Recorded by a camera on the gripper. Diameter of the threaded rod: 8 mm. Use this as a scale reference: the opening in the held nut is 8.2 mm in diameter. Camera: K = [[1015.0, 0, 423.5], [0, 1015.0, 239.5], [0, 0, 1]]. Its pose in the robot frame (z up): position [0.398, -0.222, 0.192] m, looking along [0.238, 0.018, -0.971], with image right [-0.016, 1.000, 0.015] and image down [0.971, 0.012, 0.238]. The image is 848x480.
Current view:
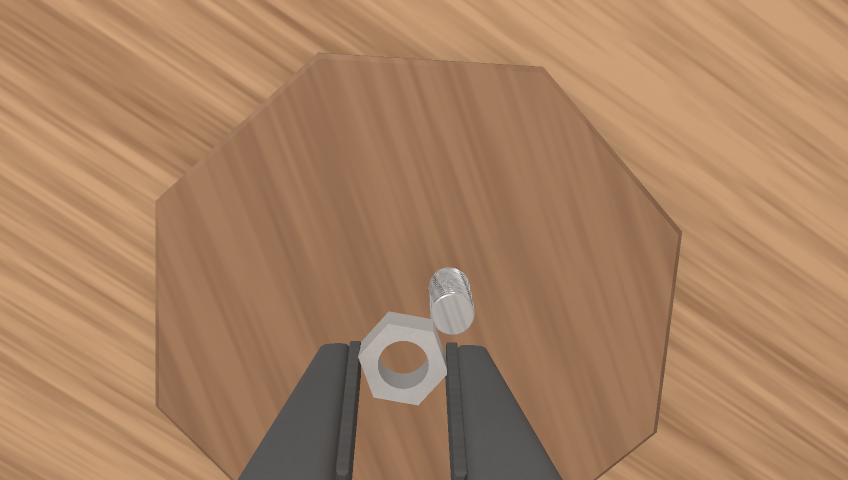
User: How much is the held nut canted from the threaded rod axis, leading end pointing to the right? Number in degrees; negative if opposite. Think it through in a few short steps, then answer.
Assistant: Leading end at [403, 350]
10 mm back along its center line: [403, 372]
If it were straight, that would be at [403, 372]
The difference has a component of 0.0 px to the left
At about 6.32 px/mm, that's 0.0 / 6.32 = 0.0 mm
Its tail end leans asin(0.0 / 10) = 0° that way
So: 0

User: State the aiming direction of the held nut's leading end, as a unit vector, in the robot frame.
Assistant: [0.00, 0.00, -1.00]

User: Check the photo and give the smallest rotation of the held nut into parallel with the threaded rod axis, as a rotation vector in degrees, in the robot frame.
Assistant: [0, 0, 0]

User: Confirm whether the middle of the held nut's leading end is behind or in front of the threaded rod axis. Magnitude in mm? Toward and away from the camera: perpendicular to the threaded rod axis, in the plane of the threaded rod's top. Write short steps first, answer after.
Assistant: Leading end at [403, 350], threaded rod at [452, 314]
Gap along the axis ≈ 9.8 mm
Pushed straight on, it lands at [403, 331]
Its miss has a component of 13.8 px away from the viewer
Scale that way ≈ 5.38 px/mm
Offset = 13.8 / 5.38 = 2.6 mm
So: behind, 2.6 mm

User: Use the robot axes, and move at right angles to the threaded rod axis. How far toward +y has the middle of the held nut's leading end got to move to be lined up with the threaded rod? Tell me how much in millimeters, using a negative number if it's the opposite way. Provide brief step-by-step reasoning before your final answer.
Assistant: Move to the right ≈ 8.8 mm, along [-0.07, 1.00, 0.00]
Move away from the viewer ≈ -2.6 mm, along [1.00, 0.07, 0.00]
y: 8.8 × 1.0 + -2.6 × 0.07 = 8.6 mm
So: +8.6
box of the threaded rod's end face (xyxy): [431, 294, 474, 335]
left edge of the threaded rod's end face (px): [431, 316]
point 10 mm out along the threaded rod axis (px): [455, 333]
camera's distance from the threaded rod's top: 18.0 cm
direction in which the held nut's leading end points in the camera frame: [-0.01, -0.24, 0.97]
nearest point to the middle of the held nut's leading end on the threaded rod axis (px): [455, 332]
